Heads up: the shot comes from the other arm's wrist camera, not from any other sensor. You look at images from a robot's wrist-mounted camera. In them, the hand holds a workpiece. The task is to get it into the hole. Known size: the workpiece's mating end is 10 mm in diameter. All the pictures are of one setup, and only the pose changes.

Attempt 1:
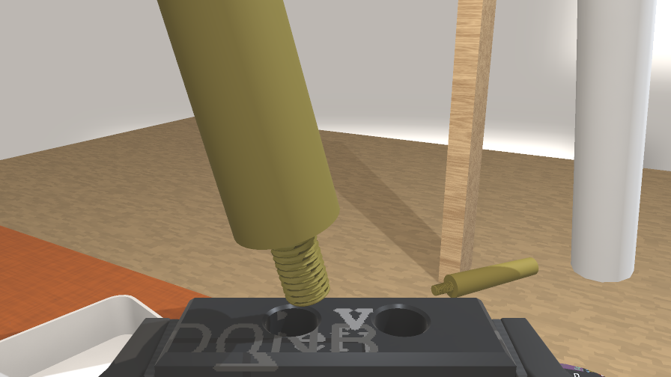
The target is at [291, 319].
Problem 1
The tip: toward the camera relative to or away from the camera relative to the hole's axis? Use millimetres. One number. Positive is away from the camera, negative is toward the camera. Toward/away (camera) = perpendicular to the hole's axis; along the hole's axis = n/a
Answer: -0.8
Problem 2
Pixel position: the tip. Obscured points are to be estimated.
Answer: [308, 292]

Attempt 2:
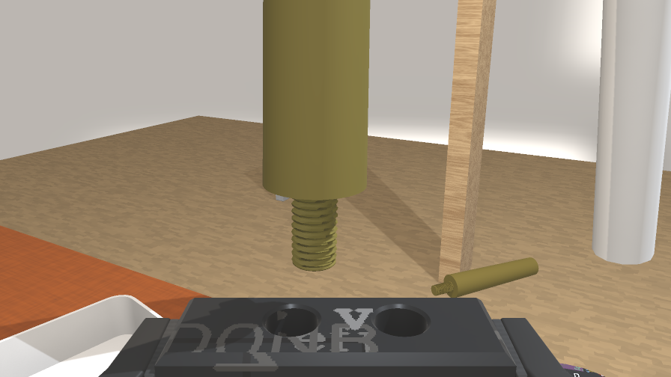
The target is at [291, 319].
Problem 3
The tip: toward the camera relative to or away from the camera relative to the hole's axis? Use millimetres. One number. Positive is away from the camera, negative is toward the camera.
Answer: 4.1
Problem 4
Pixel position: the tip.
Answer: [314, 262]

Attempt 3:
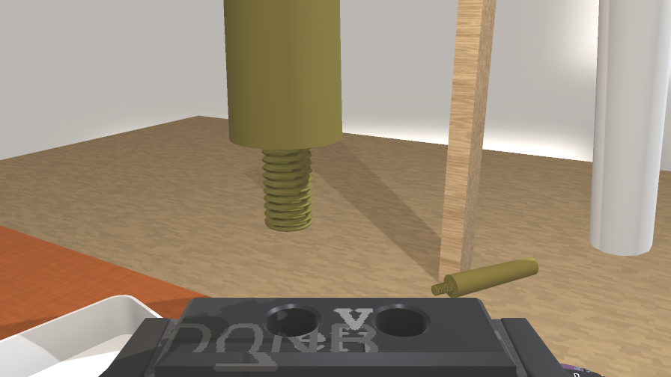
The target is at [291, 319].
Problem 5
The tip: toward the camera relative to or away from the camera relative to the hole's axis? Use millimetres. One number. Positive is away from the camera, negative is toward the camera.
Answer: 0.0
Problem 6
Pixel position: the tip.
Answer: [288, 223]

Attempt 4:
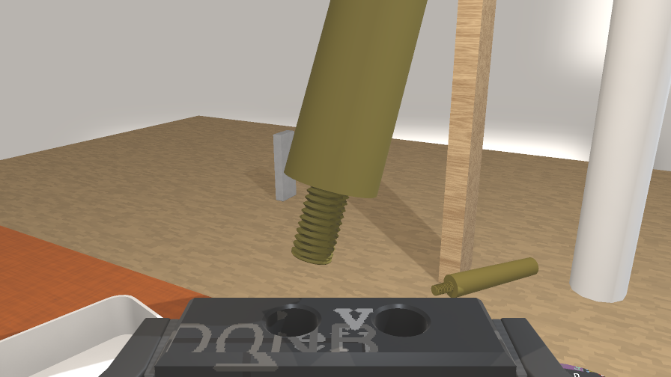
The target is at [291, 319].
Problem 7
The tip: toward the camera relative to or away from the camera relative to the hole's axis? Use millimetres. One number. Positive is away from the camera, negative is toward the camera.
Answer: 10.1
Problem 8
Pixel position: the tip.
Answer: [311, 257]

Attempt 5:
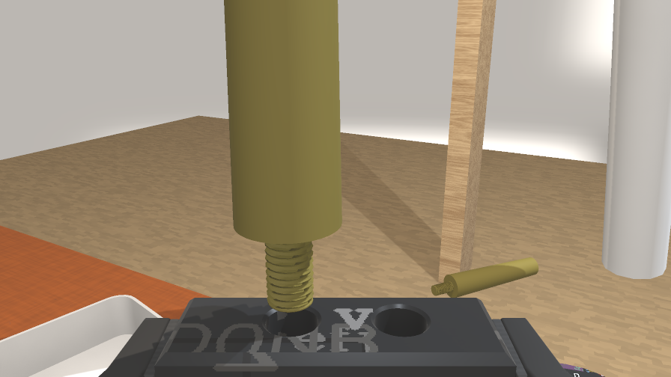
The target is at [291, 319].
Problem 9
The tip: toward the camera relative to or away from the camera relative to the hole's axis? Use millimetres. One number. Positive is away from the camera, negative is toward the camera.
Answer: -1.6
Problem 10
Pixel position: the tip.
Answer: [290, 301]

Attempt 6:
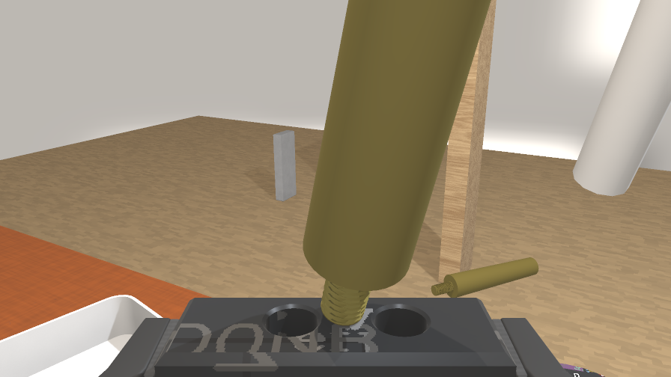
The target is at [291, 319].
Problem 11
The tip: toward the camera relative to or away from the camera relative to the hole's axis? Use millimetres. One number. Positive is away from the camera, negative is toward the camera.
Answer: 1.0
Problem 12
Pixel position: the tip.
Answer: [342, 308]
